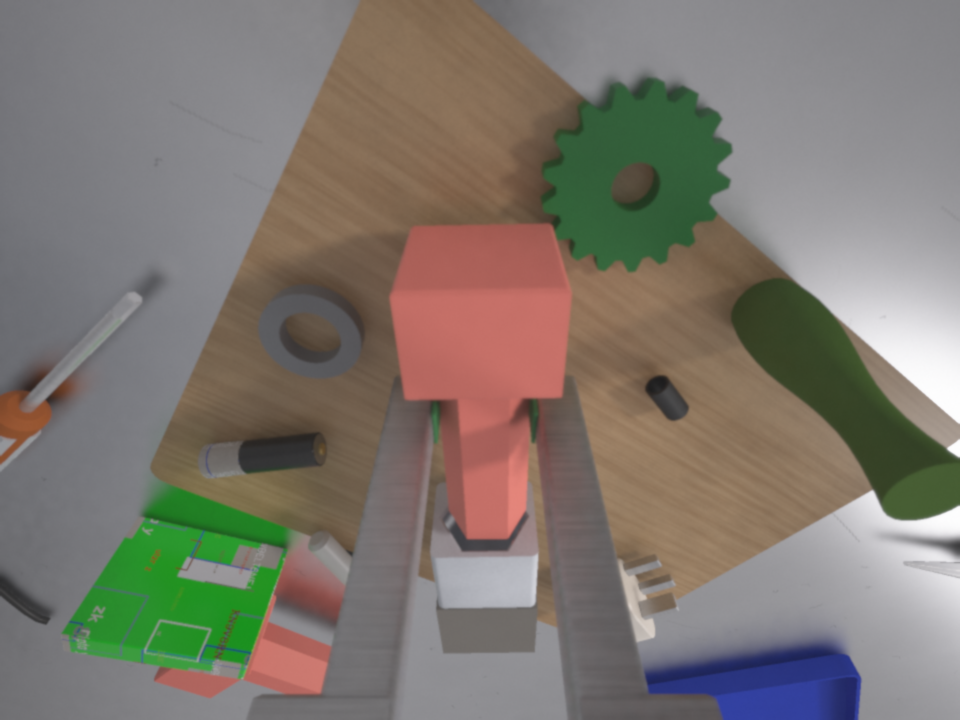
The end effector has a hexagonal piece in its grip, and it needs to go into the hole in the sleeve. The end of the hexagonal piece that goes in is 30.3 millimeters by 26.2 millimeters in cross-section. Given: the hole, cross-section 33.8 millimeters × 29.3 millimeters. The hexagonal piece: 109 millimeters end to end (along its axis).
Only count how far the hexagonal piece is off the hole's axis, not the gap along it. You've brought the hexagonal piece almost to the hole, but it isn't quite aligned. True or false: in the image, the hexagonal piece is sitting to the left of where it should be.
False

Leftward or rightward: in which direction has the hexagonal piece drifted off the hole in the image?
Rightward

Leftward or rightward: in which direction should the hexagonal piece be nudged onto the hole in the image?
Leftward
